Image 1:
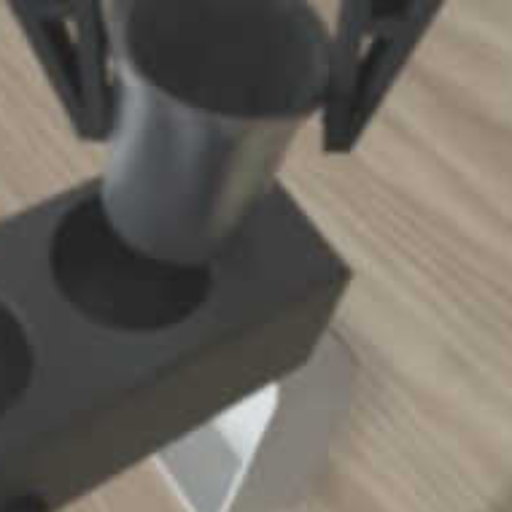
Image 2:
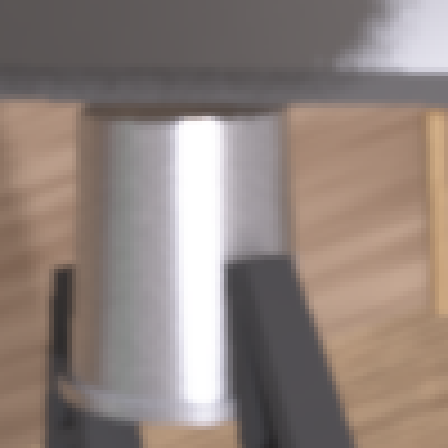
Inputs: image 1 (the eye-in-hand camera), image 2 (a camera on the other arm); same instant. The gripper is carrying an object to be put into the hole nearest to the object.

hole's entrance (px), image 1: (133, 257)
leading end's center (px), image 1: (179, 203)
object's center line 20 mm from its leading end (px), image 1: (205, 105)
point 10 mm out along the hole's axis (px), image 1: (138, 219)
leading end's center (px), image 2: (183, 107)
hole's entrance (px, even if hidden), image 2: (157, 74)
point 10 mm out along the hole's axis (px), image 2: (156, 171)
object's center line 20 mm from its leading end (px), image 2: (185, 283)
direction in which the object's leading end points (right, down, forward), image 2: [-0.02, -0.95, -0.30]
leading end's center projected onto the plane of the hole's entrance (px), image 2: (183, 72)
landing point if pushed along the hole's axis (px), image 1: (176, 217)
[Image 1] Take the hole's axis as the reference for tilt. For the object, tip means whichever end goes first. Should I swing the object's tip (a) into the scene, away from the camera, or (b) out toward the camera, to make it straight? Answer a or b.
a
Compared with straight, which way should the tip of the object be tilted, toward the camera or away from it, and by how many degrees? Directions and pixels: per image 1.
Away from the camera, 5°
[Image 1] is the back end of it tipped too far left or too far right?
right
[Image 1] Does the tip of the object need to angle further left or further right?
Further right
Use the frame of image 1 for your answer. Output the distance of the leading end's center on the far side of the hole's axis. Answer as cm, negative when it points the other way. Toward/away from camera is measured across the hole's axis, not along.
0.88
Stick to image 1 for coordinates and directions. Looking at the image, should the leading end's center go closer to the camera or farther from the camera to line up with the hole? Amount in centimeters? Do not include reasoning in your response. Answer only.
0.88 cm closer
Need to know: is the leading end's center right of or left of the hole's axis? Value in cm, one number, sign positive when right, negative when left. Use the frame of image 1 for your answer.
0.55
